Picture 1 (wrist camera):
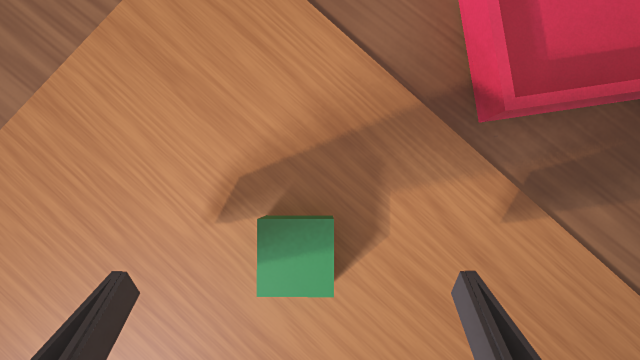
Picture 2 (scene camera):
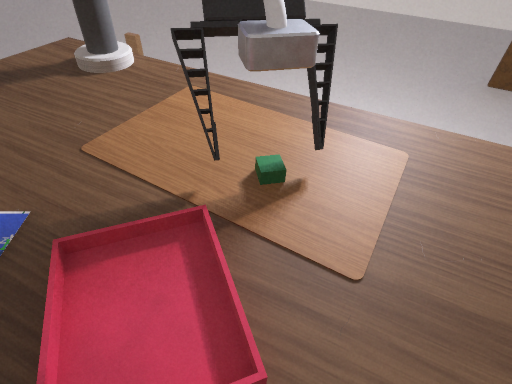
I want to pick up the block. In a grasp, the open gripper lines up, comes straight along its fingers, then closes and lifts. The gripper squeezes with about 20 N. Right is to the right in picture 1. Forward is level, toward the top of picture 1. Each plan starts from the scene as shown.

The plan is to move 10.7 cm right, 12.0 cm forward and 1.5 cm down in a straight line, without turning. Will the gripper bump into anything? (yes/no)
yes

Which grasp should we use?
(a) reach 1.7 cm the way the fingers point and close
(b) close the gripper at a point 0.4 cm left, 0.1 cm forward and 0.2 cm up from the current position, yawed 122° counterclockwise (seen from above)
(a)

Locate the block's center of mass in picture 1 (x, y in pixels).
(297, 253)

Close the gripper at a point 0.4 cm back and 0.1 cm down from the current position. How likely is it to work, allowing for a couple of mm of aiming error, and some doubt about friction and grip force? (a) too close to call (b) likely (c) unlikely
c

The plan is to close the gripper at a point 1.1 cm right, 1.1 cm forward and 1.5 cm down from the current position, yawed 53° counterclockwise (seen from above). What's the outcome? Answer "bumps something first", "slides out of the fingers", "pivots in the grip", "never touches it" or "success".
slides out of the fingers

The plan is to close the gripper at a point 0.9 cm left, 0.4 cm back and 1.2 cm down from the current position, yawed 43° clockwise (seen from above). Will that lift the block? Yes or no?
No

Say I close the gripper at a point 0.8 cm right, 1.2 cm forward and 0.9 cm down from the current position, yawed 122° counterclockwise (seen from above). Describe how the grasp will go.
It slips out of the fingers as they lift.

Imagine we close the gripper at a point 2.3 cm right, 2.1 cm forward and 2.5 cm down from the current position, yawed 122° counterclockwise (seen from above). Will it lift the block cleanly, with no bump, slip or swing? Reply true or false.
false

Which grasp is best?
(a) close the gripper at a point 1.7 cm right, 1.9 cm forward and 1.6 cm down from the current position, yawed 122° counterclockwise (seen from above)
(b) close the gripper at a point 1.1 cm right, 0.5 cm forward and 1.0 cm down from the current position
(b)

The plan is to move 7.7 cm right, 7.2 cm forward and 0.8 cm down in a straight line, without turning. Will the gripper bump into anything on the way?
Yes.
